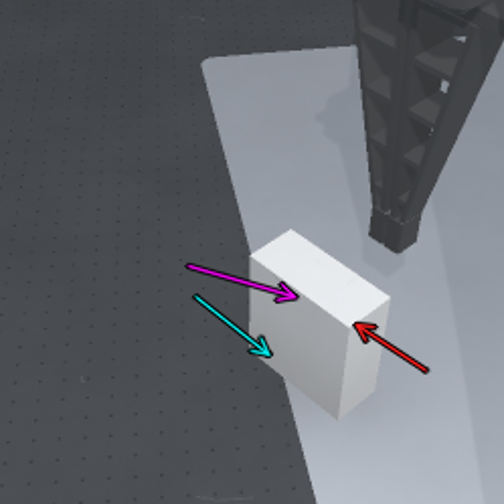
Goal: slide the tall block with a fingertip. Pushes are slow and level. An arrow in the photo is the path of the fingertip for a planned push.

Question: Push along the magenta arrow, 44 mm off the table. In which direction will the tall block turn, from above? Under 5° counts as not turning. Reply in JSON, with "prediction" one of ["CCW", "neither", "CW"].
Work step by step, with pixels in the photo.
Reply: The push goes from [188, 266] to [294, 296].
In the photo, it goes mostly right.
The center of mass is at [314, 325]. Projected to the push's height, it's at [316, 302].
The push's line passes through the center of mass.
Pushing right, through the center of mass, slides it with almost no turn.
Answer: {"prediction": "neither"}
